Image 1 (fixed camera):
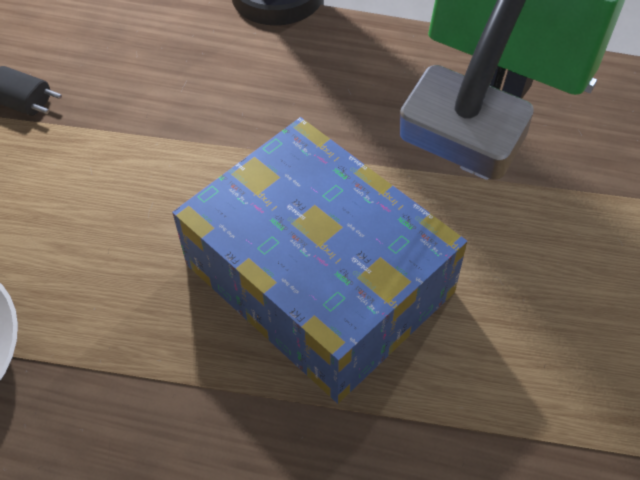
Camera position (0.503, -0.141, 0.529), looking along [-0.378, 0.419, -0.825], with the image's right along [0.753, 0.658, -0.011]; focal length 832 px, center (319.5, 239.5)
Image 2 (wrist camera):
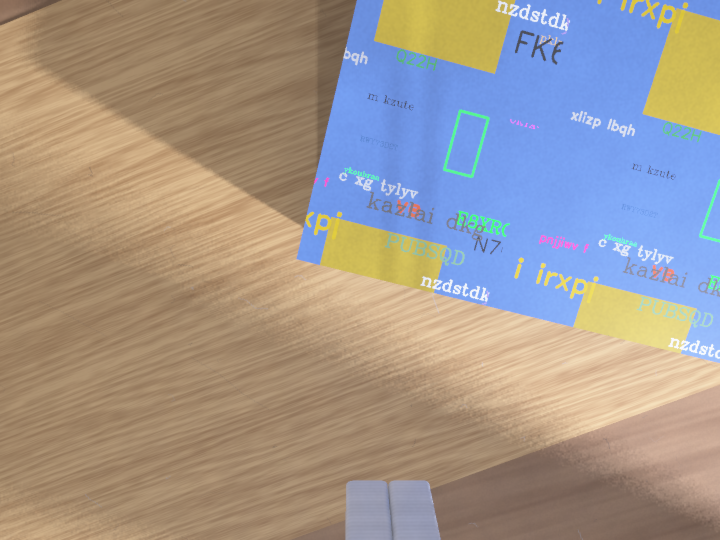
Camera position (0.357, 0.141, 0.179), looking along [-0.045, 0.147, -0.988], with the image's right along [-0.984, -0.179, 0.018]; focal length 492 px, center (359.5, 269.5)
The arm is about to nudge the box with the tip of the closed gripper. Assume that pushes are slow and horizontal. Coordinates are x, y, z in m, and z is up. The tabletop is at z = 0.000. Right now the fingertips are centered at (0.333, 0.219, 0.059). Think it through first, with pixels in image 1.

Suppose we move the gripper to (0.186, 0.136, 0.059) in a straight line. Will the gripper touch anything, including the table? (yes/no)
Path of the gripper's tip: (477, 168) to (251, 134)
Height above the table: 0.059 m to 0.059 m
After 0.091 m, a finger hits the box at (337, 149).
Answer: yes
